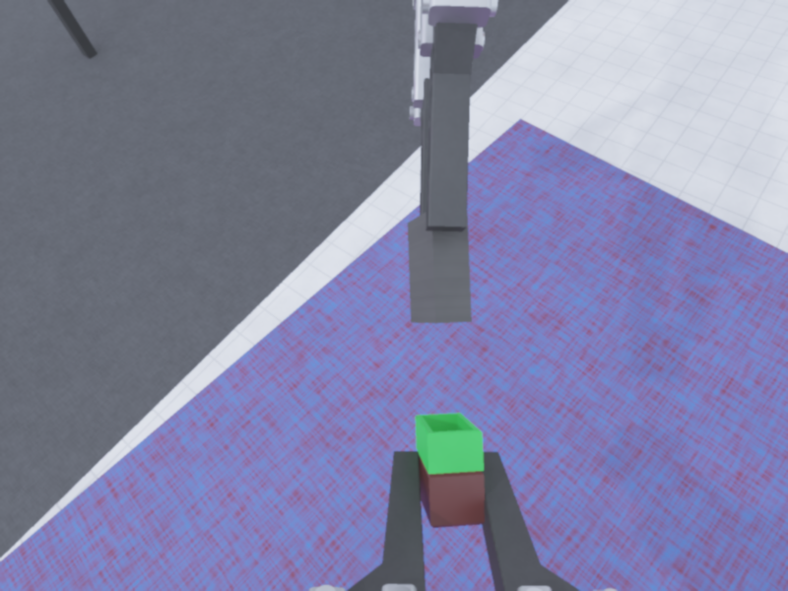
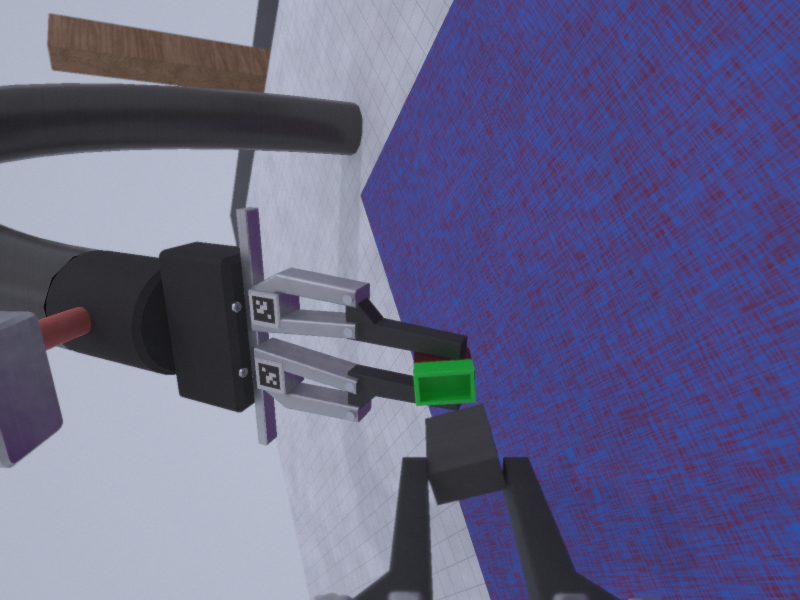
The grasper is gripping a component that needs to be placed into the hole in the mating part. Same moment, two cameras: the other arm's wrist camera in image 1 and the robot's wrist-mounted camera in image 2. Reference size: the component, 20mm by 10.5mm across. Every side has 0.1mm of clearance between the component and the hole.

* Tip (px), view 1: [439, 322]
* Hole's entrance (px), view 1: [445, 422]
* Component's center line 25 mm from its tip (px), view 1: [436, 235]
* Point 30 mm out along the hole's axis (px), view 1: [441, 314]
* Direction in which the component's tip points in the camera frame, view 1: [0.03, 1.00, -0.03]
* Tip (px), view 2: [458, 424]
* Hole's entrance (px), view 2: [445, 388]
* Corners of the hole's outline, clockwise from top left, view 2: [418, 377], [470, 374], [471, 399], [420, 402]
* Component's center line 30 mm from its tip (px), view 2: [466, 480]
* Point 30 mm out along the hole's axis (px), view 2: [449, 429]
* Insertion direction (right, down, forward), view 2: [0.03, -0.28, 0.96]
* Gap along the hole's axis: 28 mm
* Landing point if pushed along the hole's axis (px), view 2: [452, 387]
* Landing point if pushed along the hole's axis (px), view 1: [443, 420]
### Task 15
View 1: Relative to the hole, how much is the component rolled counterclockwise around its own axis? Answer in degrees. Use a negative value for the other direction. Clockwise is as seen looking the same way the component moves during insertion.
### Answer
12
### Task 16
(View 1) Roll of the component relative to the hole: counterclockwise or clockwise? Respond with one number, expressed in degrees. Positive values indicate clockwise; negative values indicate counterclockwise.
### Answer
-12
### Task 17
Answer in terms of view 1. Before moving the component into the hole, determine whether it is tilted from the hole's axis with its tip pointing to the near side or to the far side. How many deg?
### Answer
0 degrees
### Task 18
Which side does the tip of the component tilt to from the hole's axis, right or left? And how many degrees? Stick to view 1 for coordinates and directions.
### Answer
0 degrees
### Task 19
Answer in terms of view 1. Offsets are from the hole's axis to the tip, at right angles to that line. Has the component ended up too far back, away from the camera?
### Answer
Yes
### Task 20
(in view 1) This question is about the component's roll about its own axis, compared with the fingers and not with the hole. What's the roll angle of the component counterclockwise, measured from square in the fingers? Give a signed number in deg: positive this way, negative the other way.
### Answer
16
